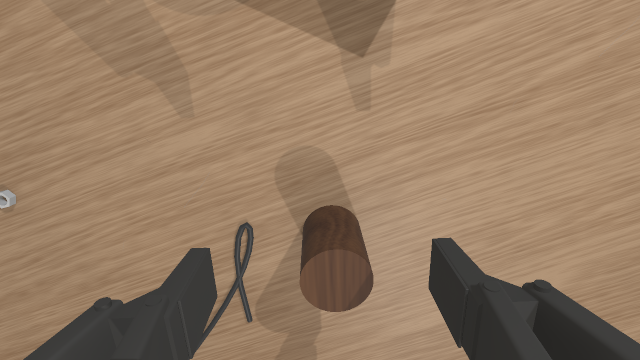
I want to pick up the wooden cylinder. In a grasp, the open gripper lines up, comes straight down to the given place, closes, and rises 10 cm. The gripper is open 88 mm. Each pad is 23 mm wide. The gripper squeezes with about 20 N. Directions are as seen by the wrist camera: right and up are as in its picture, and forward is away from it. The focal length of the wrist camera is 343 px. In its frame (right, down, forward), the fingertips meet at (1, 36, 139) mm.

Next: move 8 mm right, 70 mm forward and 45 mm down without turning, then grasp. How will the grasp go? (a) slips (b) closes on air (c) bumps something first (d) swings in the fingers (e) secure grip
b
